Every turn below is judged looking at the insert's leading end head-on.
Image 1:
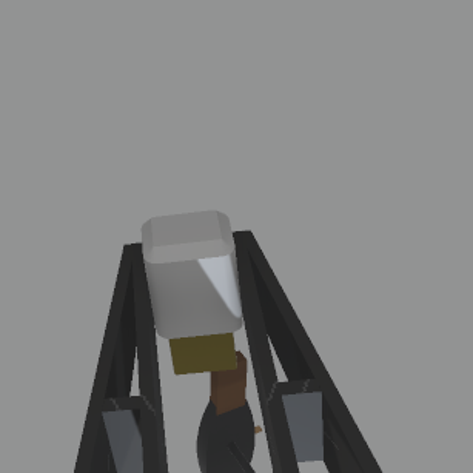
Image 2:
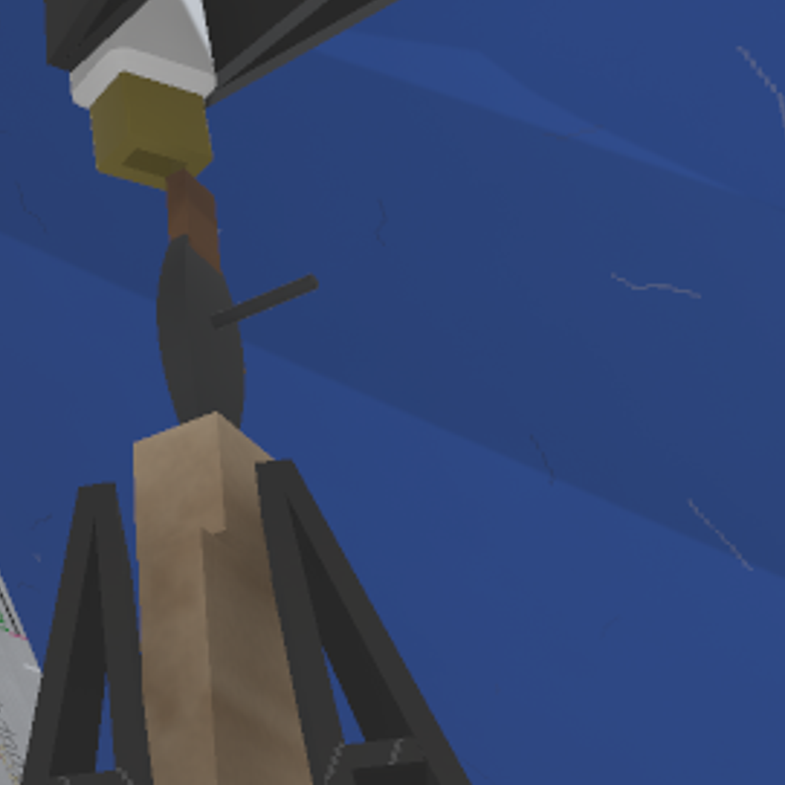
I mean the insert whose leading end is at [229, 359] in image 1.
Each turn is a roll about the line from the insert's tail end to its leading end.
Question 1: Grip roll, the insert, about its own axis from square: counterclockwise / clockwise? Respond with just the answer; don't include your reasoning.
Clockwise
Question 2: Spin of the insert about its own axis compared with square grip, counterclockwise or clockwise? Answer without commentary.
Clockwise
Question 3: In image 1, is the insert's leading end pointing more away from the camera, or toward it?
Toward
